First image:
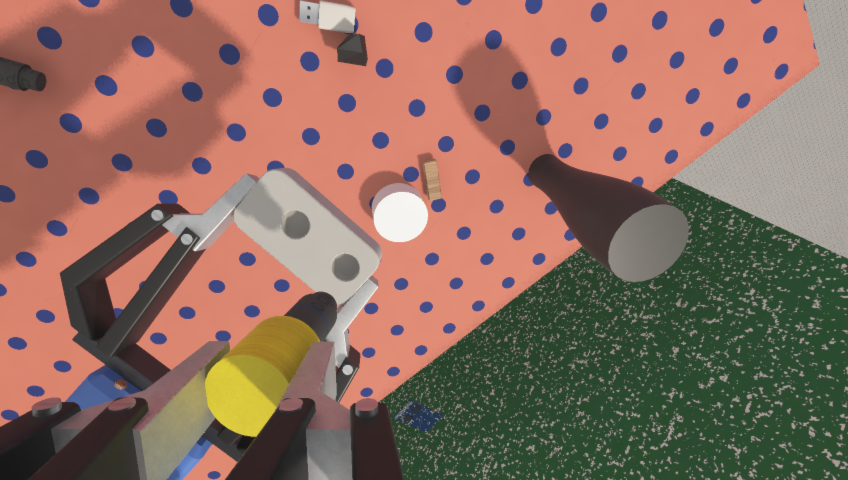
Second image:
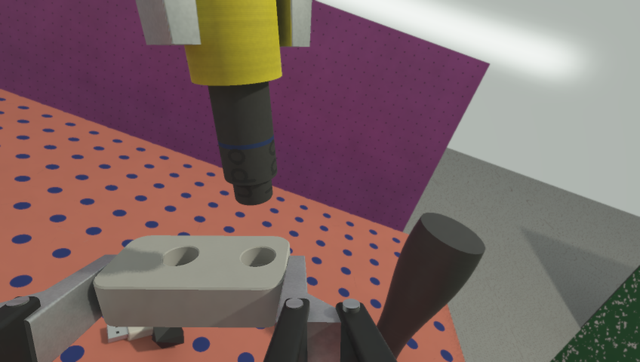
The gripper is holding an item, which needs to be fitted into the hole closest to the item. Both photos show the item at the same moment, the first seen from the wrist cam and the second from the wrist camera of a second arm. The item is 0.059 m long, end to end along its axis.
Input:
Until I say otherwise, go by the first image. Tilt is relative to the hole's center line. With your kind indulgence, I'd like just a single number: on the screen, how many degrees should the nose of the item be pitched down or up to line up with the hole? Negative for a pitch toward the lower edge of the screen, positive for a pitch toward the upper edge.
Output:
-2°
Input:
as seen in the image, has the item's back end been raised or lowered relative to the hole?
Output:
it's been lowered.
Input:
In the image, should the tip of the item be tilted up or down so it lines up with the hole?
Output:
down
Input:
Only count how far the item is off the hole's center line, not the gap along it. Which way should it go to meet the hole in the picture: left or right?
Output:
Right
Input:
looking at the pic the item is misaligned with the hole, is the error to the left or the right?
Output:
to the left
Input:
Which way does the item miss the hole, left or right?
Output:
left
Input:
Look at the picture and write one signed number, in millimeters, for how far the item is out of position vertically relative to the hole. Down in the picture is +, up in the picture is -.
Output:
+7.4 mm
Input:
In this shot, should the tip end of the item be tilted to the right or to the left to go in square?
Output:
It should be tilted to the left.
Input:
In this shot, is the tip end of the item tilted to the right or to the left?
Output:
It's tilted to the right.
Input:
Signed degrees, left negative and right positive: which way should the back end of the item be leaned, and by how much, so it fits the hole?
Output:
+5°
